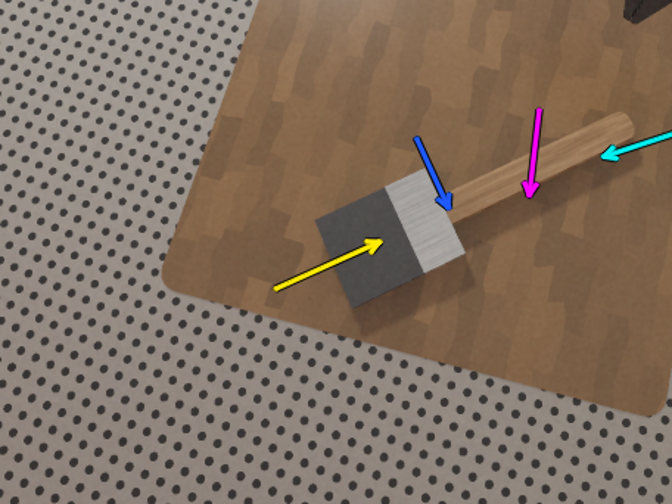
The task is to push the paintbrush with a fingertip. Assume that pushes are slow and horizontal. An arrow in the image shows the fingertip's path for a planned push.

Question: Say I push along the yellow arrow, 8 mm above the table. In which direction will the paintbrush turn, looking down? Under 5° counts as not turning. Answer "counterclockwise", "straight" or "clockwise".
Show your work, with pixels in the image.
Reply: The push goes from (275, 288) to (379, 242).
In the image, it goes mostly right.
The center of mass is at (448, 209).
The push's line passes through the center of mass.
Pushing right, through the center of mass, slides it with almost no turn.
Answer: straight
